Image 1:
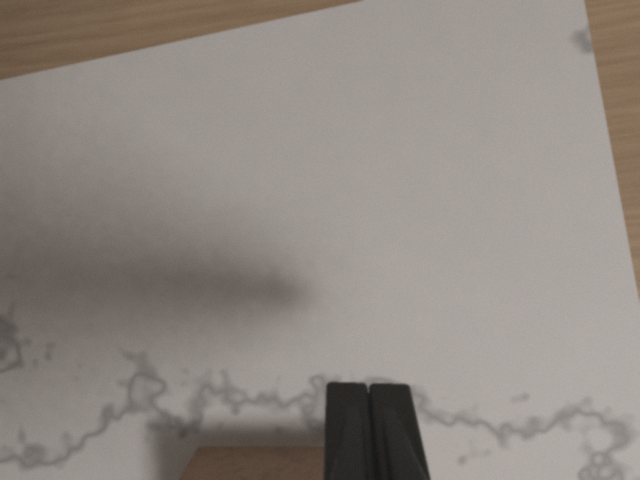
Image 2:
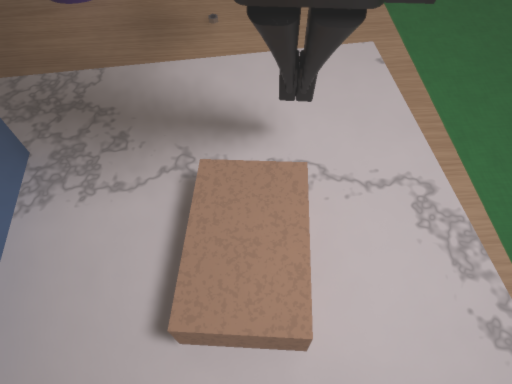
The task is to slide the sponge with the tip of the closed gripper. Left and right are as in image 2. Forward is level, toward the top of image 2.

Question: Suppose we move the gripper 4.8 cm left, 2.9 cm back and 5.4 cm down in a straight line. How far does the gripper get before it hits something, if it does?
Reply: About 5.7 cm
